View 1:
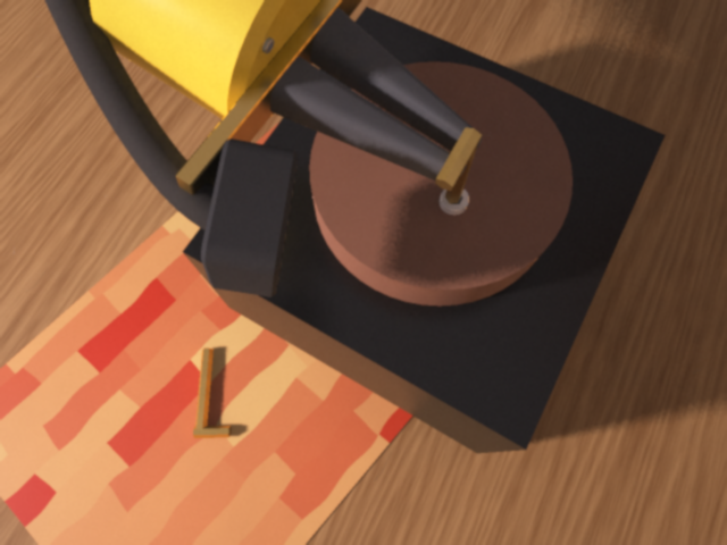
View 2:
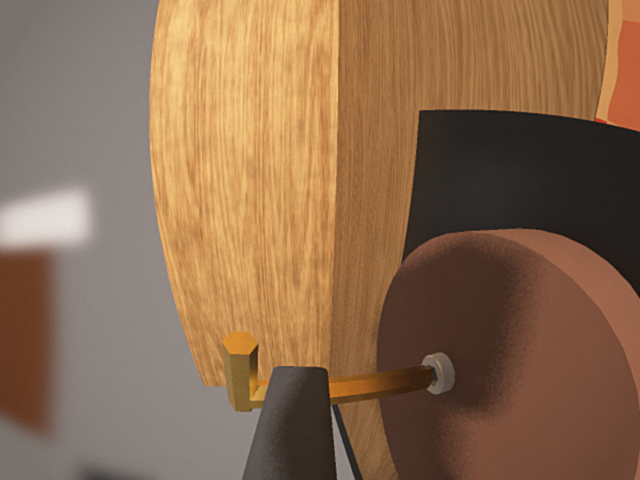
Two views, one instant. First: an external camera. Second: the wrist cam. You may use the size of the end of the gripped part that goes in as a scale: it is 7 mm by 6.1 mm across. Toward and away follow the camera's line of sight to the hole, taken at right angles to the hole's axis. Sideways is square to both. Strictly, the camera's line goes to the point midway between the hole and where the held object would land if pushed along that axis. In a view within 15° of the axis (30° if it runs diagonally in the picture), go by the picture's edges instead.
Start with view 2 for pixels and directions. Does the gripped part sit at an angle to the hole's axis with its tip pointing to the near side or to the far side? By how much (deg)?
far side, 7°
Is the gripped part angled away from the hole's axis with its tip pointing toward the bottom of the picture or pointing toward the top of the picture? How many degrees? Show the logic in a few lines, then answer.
Tip at (427, 376)
50 mm back along its center line: (242, 393)
If it were straight, that would be at (245, 407)
The difference has a component of 13.4 px toward the top of the picture
At about 3.96 px/mm, that's 13.4 / 3.96 = 3.4 mm
Its rear end leans asin(3.4 / 50) = 4° that way, so its tip points toward the bottom of the picture
=> down, 4°
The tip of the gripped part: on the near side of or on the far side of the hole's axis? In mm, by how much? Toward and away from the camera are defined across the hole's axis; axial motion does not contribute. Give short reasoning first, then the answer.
View 2: tip at (427, 376), hole at (431, 375)
View 1: tip at (452, 197), hole at (455, 197)
Let g be the gap along the axis, d the offset away from view 2's camera, and s the offset downward in view 2
s ≈ -0.2 mm
In view 2 it looks 1.1 mm out along the axis: 0.86 g + 0.51 d = 1.1
In view 1 it looks -0.9 mm across the axis (right is positive): 0.64 d - 0.77 s = -0.9
Solving: g = 2.3 mm, d = -1.6 mm
=> near side, 1.6 mm
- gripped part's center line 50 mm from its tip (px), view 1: (467, 142)
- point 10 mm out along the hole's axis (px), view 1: (459, 186)
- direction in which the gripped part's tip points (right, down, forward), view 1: [0.09, 0.23, 0.97]
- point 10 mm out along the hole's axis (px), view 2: (401, 384)
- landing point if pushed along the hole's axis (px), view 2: (433, 374)
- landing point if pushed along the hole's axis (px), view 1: (452, 199)
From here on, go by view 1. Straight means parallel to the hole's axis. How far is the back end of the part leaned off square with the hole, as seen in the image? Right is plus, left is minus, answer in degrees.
-2°
